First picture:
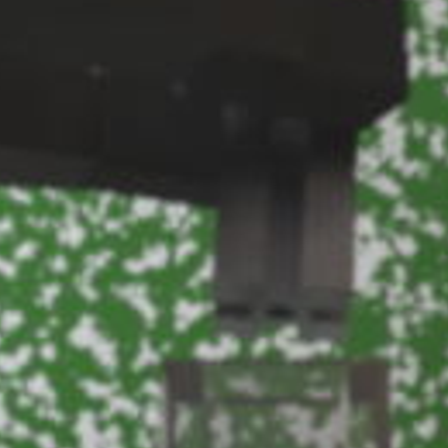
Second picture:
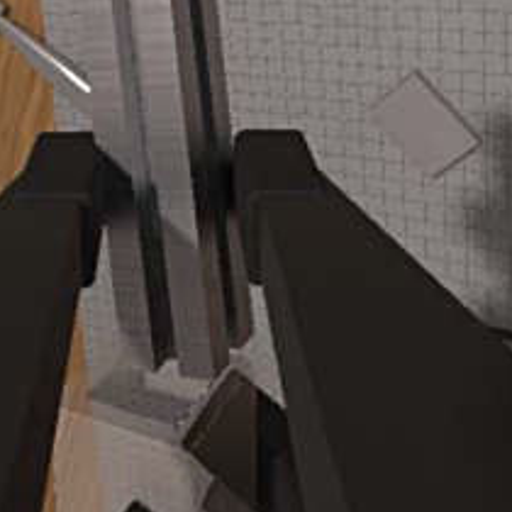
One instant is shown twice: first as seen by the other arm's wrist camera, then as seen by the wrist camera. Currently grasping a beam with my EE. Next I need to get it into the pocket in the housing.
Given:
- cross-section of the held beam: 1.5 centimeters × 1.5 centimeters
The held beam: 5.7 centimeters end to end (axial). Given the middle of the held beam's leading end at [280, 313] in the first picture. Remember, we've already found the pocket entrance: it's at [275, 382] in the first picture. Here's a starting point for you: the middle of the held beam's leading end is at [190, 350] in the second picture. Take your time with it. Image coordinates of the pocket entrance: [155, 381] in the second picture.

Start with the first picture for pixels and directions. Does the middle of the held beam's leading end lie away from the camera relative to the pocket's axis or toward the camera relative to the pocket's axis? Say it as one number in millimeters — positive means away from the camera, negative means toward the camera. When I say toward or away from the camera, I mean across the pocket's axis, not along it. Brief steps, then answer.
The first picture: tip at [280, 313], pocket at [275, 382]
The second picture: tip at [190, 350], pocket at [155, 381]
Let g be the gap along the axis, d the offset away from the first picture's camera, and s the offset to the right in the first picture
s ≈ 0.6 mm
In the first picture it looks 7.6 mm out along the axis: 0.97 g - 0.23 d = 7.6
In the second picture it looks 5.4 mm across the axis (right is positive): -0.86 d + 0.5 s = 5.4
Solving: g = 6.4 mm, d = -5.9 mm
Final answer: -5.9
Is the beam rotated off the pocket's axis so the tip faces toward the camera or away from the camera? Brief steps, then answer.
Tip at [280, 313]
20 mm back along its center line: [289, 156]
If it were straight, that would be at [280, 146]
The difference has a component of 8.6 px away from the camera
At about 3.57 px/mm, that's 8.6 / 3.57 = 2.4 mm
Its tail end leans asin(2.4 / 20) = 7° that way, so its tip points toward the camera
Final answer: toward
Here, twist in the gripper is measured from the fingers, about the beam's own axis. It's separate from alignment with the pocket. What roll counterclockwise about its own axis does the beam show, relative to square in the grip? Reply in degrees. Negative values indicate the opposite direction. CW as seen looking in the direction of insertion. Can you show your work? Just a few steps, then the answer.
Across its tip, its midline runs from [212, 309] to [349, 316]
Square in the fingers, that would run from [219, 297] to [339, 328]
So it's rolled about 28° clockwise
Final answer: -28
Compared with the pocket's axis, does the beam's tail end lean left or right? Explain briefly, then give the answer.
Tip at [280, 313]
20 mm back along its center line: [289, 156]
If it were straight, that would be at [280, 146]
The difference has a component of 8.9 px right
At about 8.65 px/mm, that's 8.9 / 8.65 = 1.0 mm
Its tail end leans asin(1.0 / 20) = 3° that way, so its tip points left
Final answer: right
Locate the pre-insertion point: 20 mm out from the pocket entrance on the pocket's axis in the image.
[275, 217]
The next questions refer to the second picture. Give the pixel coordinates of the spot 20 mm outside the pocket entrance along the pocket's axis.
[150, 259]
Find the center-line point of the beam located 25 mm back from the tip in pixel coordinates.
[171, 187]
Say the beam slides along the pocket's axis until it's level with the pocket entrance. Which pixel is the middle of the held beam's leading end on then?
[191, 389]
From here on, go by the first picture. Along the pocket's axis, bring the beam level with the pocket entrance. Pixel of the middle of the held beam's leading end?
[281, 370]
